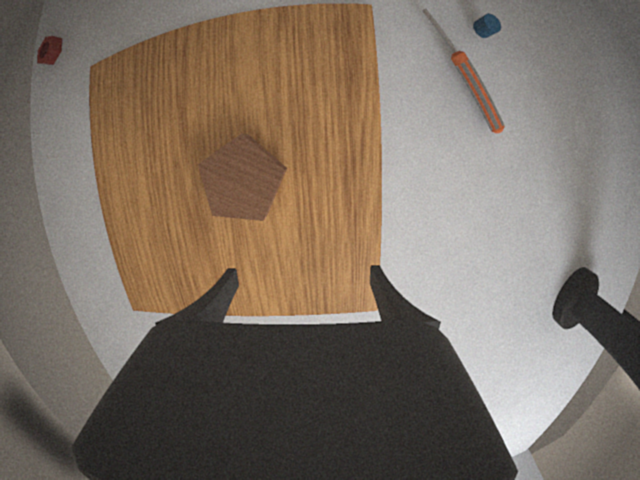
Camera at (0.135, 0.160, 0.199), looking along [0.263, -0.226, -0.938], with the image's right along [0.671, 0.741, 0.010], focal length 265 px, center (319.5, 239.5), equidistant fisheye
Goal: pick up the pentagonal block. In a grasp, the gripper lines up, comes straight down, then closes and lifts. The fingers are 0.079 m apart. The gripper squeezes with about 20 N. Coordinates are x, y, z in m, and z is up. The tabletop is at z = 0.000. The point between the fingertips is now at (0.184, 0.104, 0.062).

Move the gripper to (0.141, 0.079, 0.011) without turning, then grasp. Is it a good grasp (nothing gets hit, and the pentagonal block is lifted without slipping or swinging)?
No
